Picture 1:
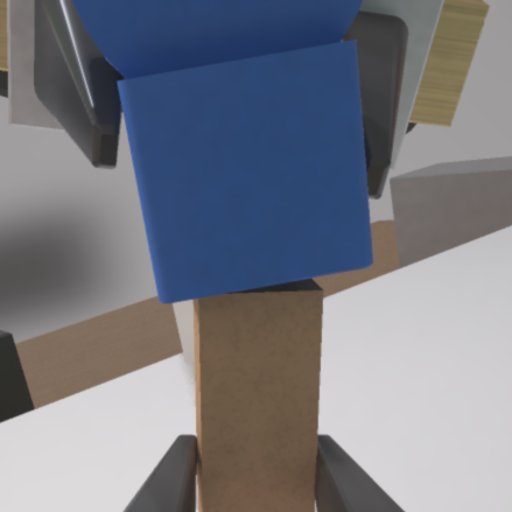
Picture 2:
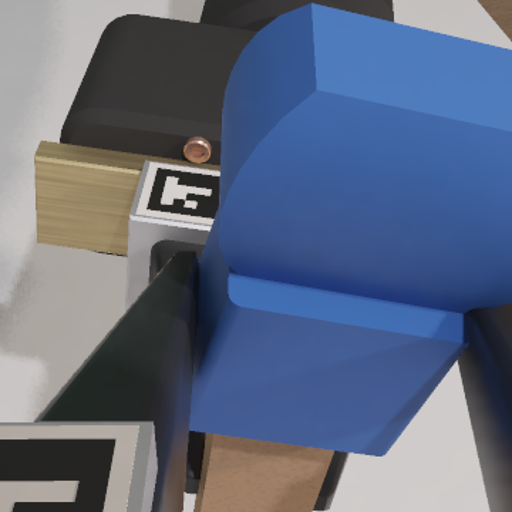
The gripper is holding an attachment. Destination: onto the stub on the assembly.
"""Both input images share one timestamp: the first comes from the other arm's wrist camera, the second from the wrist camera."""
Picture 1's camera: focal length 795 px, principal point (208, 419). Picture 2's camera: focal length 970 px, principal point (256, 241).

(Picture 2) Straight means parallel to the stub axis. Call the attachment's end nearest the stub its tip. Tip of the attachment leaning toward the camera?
Yes

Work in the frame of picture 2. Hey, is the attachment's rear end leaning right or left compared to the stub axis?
right

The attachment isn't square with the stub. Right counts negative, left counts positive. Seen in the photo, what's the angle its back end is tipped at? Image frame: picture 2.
-8°
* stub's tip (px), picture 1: (255, 284)
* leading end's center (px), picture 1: (256, 269)
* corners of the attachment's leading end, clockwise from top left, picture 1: (154, 271), (336, 238), (376, 266), (159, 306)
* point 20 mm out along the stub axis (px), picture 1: (257, 116)
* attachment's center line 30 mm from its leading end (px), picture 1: (220, 6)
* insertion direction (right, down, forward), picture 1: [0.01, 0.92, 0.38]
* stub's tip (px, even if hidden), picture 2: (281, 385)
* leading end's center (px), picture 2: (283, 374)
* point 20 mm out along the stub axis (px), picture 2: (306, 284)
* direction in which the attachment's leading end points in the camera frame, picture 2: [-0.26, 0.64, 0.73]
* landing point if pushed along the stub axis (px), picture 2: (281, 383)
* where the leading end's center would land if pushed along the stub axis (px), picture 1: (256, 284)
